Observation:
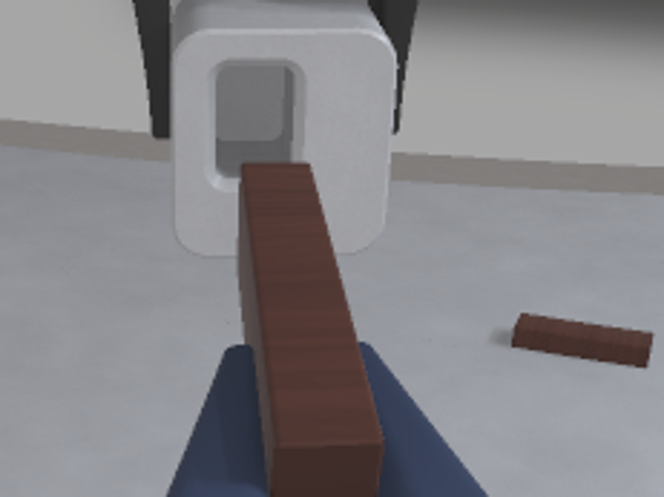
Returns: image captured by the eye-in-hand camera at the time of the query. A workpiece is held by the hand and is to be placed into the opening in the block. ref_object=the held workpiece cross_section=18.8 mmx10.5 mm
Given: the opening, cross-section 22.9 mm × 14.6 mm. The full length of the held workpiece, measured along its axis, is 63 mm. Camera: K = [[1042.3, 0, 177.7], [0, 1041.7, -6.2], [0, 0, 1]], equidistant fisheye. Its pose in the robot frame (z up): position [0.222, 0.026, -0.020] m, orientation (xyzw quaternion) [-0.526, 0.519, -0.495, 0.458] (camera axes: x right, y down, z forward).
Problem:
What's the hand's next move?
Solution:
Shift the workpiece 2 mm away from the viewer. Then push it straight in.

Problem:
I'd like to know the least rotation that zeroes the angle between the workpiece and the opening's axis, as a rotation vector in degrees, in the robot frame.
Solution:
[0, 0, 0]

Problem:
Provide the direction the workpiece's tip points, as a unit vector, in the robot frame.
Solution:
[0.98, -0.02, 0.18]

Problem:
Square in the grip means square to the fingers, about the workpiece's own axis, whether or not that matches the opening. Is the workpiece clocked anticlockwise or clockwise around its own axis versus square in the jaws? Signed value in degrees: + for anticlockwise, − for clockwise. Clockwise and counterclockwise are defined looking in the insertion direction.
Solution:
0

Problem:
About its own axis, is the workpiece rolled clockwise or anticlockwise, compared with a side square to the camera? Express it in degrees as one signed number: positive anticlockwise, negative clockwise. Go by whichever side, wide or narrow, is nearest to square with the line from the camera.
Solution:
-11

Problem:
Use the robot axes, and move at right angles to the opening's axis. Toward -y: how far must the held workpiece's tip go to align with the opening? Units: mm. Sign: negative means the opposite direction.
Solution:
0

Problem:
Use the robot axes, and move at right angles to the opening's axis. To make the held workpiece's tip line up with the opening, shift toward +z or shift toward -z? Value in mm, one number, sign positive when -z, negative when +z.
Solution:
2

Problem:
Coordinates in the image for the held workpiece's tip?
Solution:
[273, 217]

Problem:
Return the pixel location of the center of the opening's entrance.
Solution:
[255, 127]

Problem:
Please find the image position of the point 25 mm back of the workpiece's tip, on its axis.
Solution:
[288, 308]

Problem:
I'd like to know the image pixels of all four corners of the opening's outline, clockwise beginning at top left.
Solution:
[216, 69], [296, 69], [291, 182], [215, 183]

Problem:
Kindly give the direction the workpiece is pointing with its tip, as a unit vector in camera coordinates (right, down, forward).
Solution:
[0.00, -0.27, 0.96]

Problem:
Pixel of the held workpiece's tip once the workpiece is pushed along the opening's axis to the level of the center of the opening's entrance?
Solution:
[255, 117]
